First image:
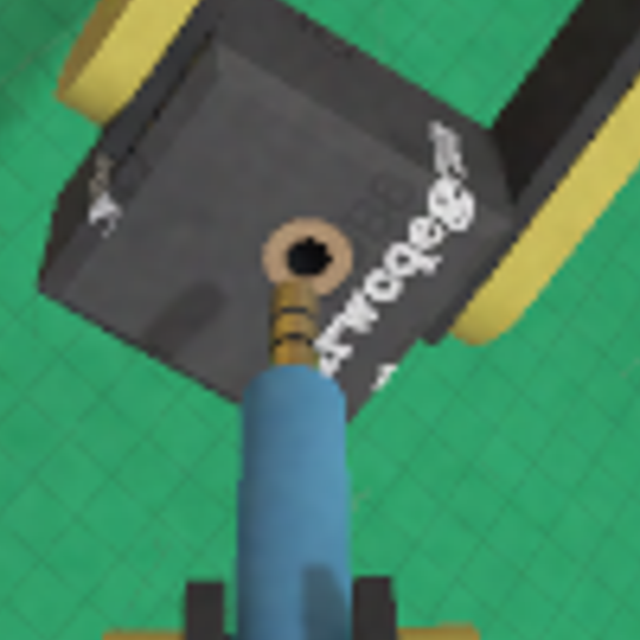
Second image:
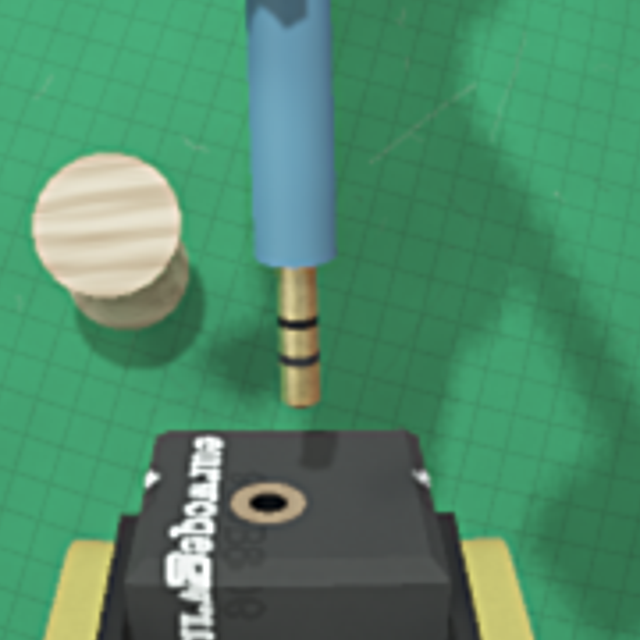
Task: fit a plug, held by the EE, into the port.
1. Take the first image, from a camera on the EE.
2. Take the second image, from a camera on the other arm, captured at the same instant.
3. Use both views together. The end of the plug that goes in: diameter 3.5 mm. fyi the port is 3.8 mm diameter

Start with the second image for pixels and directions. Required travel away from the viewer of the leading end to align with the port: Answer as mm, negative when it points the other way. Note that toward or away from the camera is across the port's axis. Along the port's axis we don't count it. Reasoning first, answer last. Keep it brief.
The second image: leading end at (301, 402), port at (268, 502)
The first image: leading end at (294, 293), port at (307, 258)
Let g be the gap along the axis, d the offset away from the second image's camera, and s the offset to the right in the second image
s ≈ 3.1 mm
In the second image it looks 9.0 mm out along the axis: 0.84 g + 0.54 d - 0.01 s = 9.0
In the first image it looks -1.0 mm across the axis (right is positive): -0.56 d - 0.83 s = -1.0
Solving: g = 12.6 mm, d = -2.8 mm
Final answer: 2.8
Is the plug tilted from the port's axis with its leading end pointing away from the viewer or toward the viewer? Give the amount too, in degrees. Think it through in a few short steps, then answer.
If it were straight, the plug would be seen about 62° from end-on
It's seen about 65° from end-on
Its tail end leans 65 - 62 = 3° away from the viewer, so its leading end points toward the viewer
Final answer: toward, 3 degrees
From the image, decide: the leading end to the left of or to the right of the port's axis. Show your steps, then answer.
Leading end at (301, 402), port at (268, 502)
Gap along the axis ≈ 12.6 mm
Pushed straight in, it lands at (301, 518)
Its miss has a component of 32.7 px to the right
Scale that way ≈ 10.49 px/mm
Offset = 32.7 / 10.49 = 3.1 mm
Final answer: right
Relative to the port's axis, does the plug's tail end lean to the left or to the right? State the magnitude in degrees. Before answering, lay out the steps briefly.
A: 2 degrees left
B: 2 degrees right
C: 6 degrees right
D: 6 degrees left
Leading end at (301, 402)
30 mm back along its center line: (290, 69)
If it were straight, that would be at (301, 72)
The difference has a component of 11.1 px to the left
At about 12.18 px/mm, that's 11.1 / 12.18 = 0.9 mm
Its tail end leans asin(0.9 / 30) = 2° that way, so its leading end points to the right
Final answer: A
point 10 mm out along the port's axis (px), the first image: (308, 322)
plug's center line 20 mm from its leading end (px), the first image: (293, 460)
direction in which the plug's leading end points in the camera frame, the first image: [-0.01, -0.36, 0.93]
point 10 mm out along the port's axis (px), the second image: (266, 413)
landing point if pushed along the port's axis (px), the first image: (294, 214)
